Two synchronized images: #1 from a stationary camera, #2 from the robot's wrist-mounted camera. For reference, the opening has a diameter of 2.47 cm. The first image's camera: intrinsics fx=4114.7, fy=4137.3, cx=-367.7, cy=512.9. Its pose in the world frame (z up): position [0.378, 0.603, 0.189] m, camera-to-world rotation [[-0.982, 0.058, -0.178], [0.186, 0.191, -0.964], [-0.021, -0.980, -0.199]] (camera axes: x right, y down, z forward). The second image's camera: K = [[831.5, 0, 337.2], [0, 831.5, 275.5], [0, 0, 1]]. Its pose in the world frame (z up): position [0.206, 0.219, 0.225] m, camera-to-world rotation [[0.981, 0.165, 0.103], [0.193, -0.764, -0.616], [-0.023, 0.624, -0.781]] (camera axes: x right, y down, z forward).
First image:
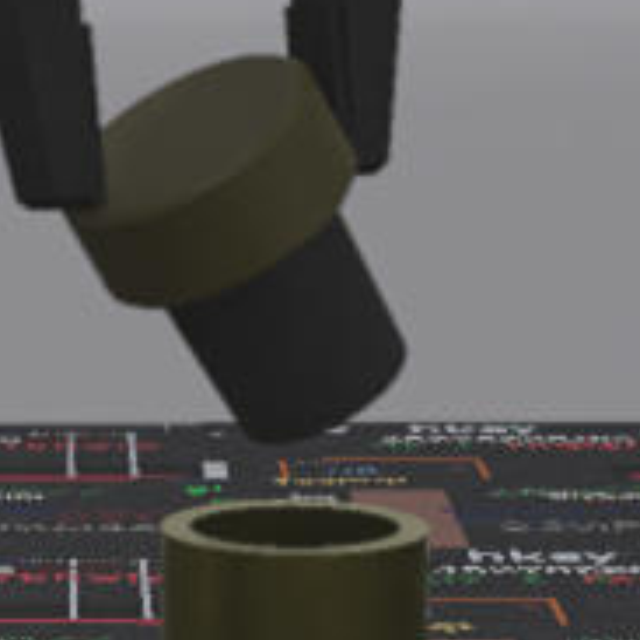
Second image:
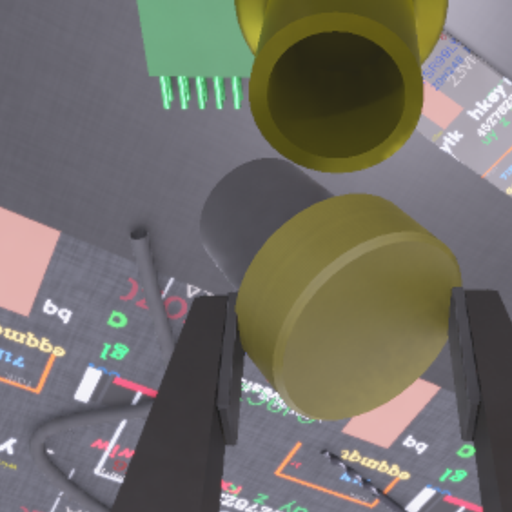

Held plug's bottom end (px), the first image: x=323, y=386
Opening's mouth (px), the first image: x=294, y=526
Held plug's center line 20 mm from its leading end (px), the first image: x=249, y=255
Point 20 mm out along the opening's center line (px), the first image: x=296, y=357
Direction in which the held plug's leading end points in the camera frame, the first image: [0.51, 0.77, 0.39]
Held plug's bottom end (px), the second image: x=257, y=215
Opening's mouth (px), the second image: x=336, y=98
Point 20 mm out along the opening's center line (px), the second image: x=332, y=155
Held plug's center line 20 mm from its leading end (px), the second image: x=313, y=271
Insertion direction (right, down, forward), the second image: [0.02, -0.62, 0.78]
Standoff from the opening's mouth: 12.9 mm
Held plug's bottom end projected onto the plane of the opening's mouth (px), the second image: x=264, y=176
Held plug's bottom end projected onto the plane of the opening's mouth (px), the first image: x=321, y=491
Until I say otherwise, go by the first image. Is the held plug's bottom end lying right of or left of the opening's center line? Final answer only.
Right
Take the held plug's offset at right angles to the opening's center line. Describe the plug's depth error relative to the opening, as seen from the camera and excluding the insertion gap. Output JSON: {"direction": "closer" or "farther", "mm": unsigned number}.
{"direction": "farther", "mm": 21.3}
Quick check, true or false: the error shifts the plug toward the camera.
False
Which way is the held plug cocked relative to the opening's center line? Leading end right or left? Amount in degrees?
27 deg right
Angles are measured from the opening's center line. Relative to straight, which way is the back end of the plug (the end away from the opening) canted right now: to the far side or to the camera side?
Camera side
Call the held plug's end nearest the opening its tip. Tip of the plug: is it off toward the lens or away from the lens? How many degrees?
Away from the lens, 20°
